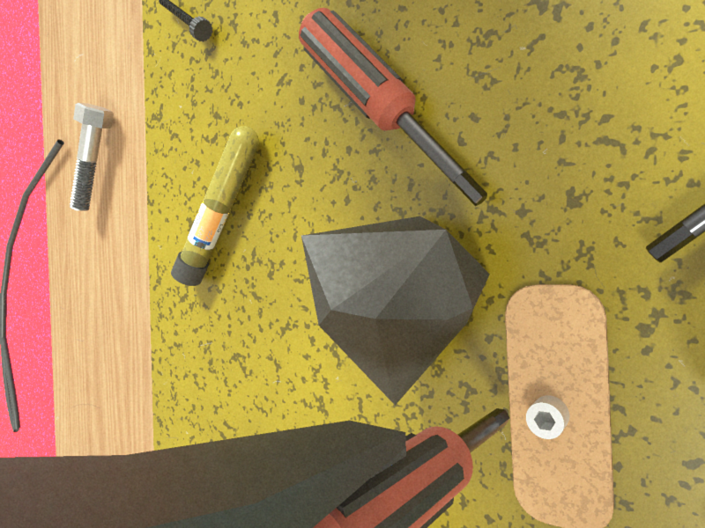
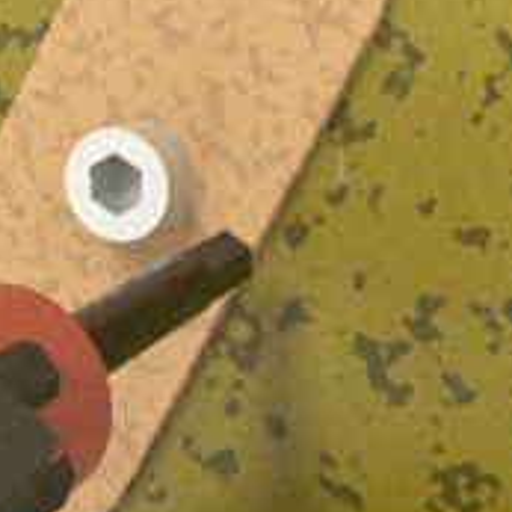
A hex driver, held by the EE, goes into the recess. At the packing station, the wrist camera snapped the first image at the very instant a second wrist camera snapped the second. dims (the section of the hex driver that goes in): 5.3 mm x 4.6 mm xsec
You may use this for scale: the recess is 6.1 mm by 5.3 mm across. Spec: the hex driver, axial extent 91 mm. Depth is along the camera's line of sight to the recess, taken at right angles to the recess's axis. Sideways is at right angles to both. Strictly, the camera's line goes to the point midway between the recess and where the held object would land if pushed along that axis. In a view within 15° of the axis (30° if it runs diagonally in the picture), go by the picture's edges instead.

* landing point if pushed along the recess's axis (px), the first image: [501, 416]
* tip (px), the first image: [501, 416]
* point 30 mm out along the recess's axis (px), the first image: [512, 461]
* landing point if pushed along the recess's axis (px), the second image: [229, 257]
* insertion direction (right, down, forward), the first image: [0.56, -0.07, 0.82]
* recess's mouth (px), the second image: [115, 184]
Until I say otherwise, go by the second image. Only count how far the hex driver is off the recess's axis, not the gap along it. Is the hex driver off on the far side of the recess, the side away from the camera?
No
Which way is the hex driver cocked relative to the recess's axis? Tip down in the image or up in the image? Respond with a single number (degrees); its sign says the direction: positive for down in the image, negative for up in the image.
-3
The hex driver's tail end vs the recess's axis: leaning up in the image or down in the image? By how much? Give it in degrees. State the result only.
down, 3°
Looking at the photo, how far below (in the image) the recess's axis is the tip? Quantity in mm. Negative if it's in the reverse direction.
10
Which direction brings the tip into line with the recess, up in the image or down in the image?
up
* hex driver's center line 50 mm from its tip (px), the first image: [425, 471]
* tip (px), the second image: [228, 257]
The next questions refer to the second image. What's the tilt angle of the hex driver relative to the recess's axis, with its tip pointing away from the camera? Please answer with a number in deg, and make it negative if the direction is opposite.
-3
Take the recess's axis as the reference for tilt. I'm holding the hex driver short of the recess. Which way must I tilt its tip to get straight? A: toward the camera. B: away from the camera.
B
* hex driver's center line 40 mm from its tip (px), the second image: [23, 384]
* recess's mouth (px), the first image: [544, 420]
